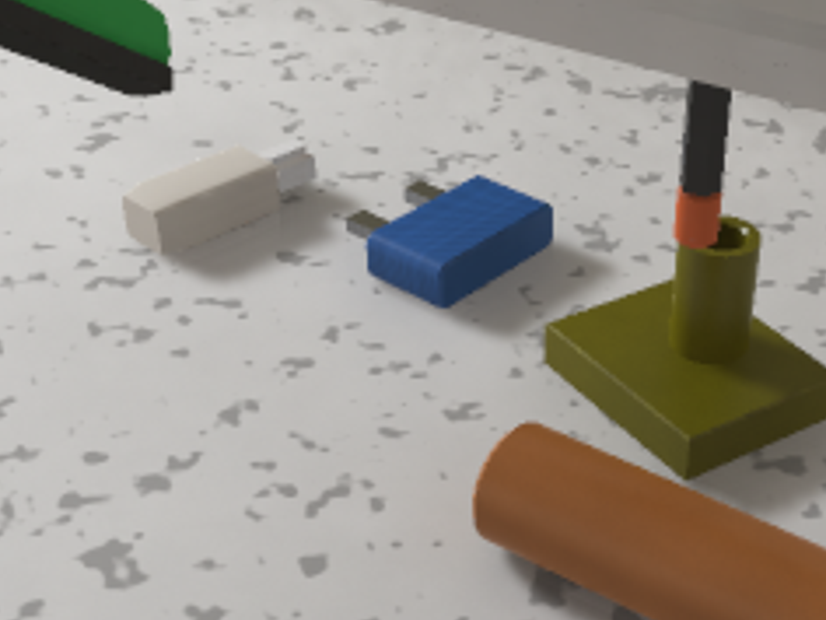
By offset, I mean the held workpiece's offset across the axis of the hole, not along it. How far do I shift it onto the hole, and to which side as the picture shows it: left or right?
5 mm to the right
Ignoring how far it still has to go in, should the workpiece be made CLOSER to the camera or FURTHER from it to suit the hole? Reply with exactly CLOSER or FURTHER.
FURTHER
